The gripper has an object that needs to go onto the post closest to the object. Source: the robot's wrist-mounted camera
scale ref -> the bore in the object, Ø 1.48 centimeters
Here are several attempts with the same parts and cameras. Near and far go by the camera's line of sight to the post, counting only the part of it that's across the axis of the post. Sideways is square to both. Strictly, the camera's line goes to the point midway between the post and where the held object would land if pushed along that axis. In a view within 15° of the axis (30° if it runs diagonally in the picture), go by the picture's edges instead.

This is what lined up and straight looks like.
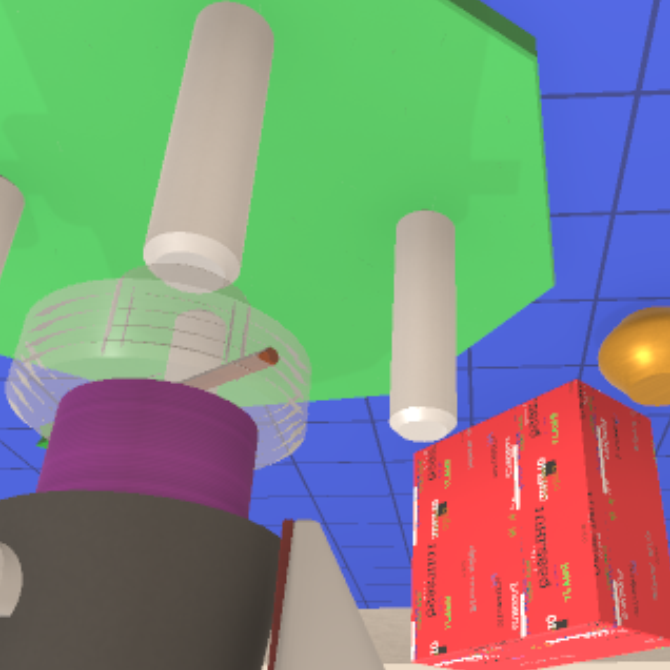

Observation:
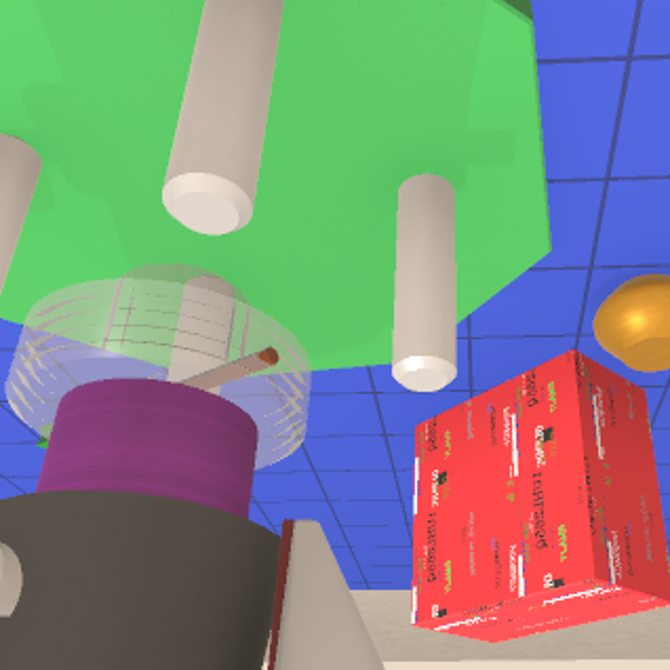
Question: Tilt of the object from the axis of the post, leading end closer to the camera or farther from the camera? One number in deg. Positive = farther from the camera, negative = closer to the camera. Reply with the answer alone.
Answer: 0

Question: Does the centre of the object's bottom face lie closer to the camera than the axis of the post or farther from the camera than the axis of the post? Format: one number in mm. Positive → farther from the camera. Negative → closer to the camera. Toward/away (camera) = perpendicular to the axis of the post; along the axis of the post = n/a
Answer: -2

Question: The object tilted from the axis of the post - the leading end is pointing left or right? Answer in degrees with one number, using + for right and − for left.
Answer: 0
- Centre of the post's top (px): (206, 213)

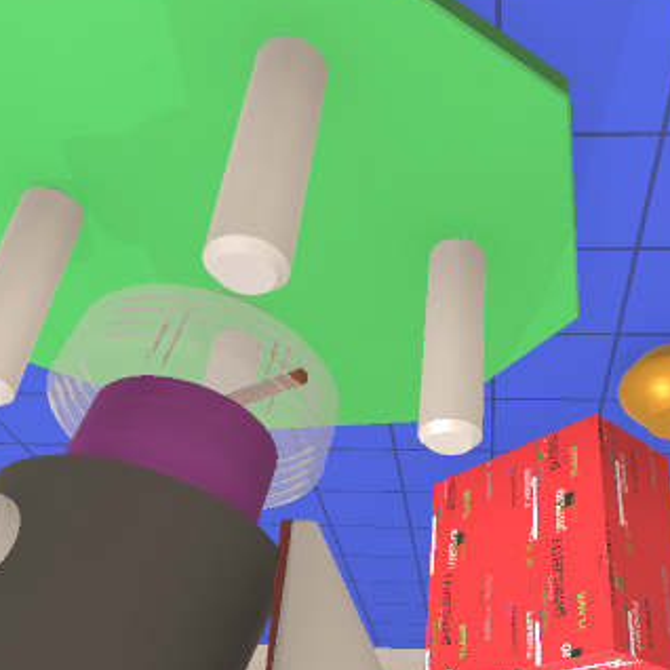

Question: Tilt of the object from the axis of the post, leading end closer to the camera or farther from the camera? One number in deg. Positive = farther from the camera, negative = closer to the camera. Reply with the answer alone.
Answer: 6

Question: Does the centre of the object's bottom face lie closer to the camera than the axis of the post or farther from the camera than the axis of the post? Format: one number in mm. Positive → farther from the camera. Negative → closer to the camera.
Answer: 0

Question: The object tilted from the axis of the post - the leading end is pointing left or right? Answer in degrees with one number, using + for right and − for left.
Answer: 8
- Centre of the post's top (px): (244, 274)

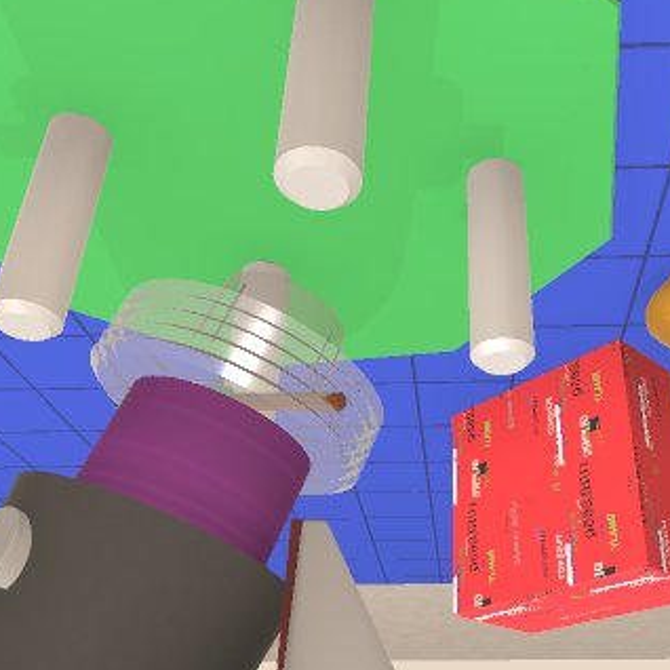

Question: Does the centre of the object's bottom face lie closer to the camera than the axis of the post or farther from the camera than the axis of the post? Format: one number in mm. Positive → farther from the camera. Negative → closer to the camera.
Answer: 1

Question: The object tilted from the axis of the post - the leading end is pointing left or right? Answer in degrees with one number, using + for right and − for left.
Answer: 19
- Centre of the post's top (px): (317, 188)

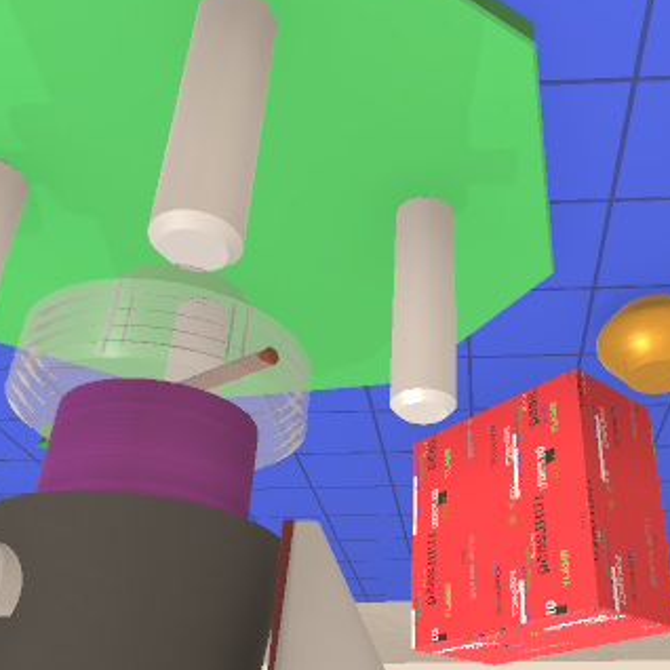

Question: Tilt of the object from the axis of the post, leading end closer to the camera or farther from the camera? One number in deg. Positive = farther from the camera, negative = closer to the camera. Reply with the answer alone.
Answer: 0

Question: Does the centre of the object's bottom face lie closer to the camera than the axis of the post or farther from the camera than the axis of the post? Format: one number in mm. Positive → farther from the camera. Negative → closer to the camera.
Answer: 0

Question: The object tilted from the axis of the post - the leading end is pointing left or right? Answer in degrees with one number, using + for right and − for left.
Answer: 0
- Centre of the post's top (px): (194, 251)

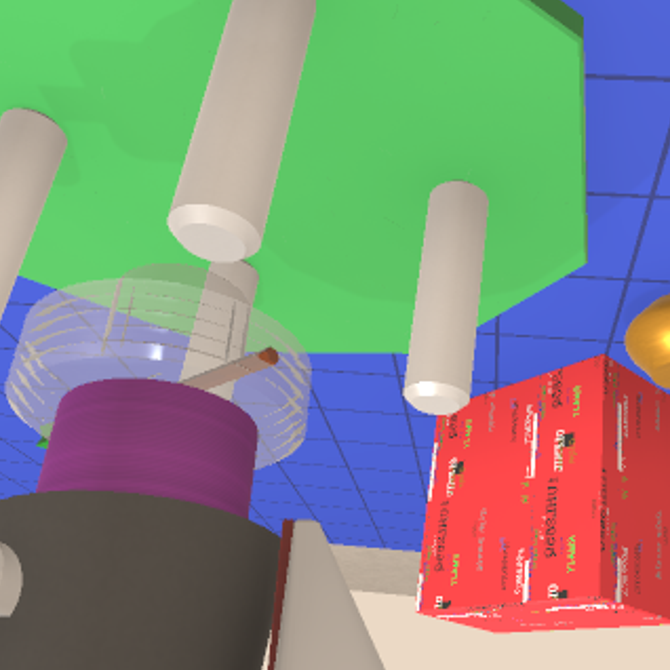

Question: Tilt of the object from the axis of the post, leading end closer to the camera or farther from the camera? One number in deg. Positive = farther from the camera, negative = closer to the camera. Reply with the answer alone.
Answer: 6

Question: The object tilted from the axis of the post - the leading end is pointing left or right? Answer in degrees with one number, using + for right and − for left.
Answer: -4
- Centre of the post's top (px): (211, 243)
